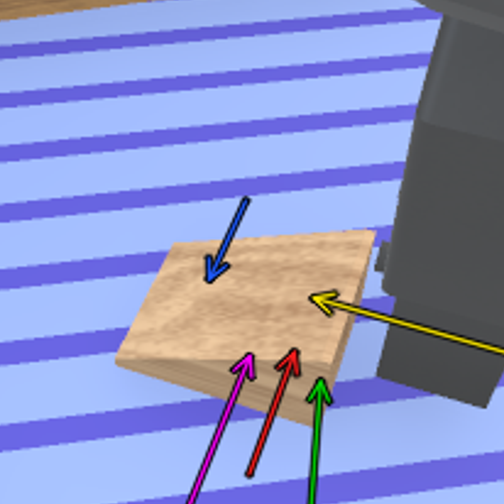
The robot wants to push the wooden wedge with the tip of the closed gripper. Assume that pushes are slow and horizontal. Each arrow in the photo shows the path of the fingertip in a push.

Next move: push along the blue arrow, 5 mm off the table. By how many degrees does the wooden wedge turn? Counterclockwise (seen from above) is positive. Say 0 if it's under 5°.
17

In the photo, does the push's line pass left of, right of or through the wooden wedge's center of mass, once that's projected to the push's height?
Left of it

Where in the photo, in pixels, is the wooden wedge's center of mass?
(268, 318)

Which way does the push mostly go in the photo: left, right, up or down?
down
